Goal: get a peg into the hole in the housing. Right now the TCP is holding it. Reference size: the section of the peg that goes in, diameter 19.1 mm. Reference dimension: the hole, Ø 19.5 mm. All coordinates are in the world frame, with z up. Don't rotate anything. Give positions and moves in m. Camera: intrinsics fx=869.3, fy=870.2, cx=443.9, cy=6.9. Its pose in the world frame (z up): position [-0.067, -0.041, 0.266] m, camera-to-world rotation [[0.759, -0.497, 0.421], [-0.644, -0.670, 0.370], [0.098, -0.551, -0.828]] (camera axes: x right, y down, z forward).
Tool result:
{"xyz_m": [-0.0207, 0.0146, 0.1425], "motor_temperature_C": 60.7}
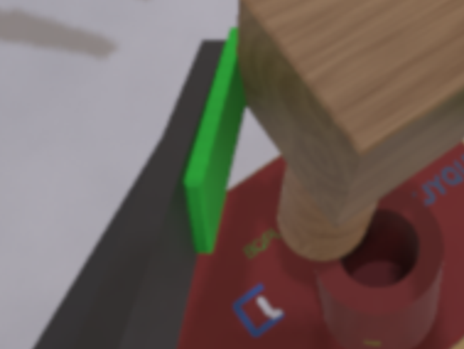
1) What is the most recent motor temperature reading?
60.7 C
